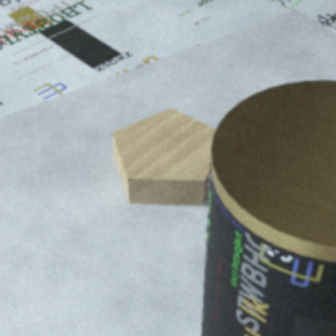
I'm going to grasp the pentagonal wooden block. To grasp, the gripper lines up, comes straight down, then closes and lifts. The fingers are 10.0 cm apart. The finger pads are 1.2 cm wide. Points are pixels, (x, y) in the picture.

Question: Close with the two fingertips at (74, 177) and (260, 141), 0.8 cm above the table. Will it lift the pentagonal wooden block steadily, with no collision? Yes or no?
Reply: Yes
